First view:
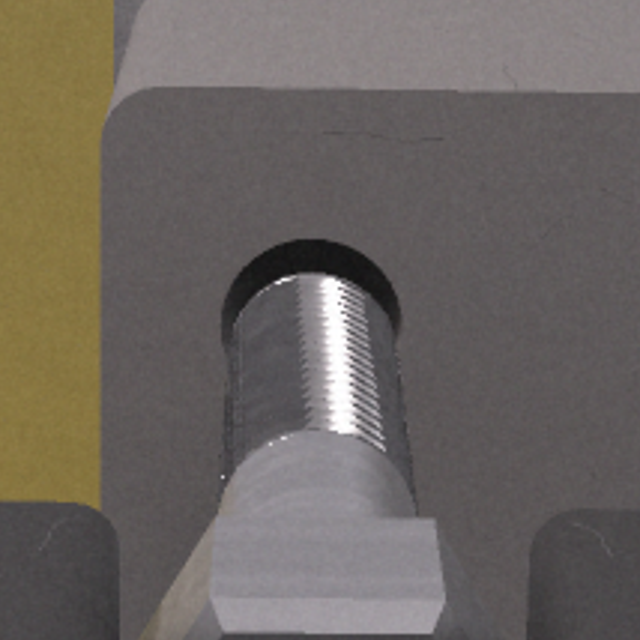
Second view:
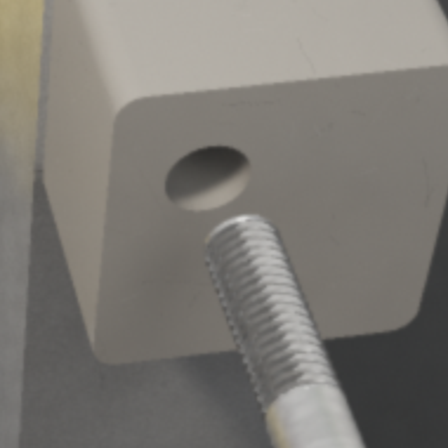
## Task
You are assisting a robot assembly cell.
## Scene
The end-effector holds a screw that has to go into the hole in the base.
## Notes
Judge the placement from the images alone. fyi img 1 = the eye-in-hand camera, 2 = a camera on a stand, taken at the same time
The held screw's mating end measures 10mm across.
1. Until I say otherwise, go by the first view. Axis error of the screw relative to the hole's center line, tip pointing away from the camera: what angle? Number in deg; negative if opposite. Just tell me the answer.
+1

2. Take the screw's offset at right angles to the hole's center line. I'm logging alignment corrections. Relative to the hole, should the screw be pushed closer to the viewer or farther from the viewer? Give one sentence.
It should be pushed farther from the viewer.

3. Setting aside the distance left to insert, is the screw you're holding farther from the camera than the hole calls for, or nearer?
Nearer
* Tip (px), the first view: (312, 351)
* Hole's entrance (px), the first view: (311, 326)
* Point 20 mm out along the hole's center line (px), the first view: (312, 431)
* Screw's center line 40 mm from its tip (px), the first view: (319, 616)
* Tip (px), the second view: (240, 242)
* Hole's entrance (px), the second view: (207, 178)
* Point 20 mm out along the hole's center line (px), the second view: (248, 287)
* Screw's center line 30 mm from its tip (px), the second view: (309, 421)
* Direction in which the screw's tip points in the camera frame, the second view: [-0.17, -0.71, 0.68]
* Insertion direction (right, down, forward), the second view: [-0.17, -0.72, 0.67]
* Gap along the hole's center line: 15.0 mm
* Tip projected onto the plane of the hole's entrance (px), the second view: (210, 160)
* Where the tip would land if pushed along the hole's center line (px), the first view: (311, 278)

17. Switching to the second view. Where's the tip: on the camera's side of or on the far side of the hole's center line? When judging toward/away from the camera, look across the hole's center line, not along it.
Camera's side

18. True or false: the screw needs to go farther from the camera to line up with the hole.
True
